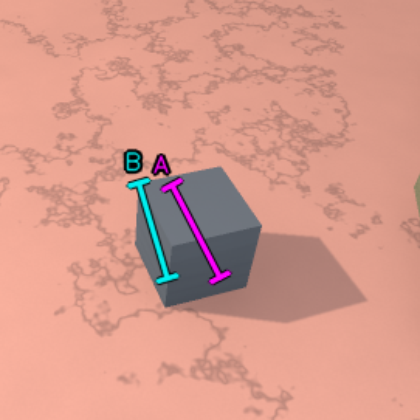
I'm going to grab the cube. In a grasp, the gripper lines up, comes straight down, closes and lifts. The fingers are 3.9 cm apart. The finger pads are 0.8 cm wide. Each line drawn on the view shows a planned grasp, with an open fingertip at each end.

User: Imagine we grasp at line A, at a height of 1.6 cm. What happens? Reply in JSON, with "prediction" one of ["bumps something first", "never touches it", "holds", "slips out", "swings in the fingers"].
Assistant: {"prediction": "holds"}
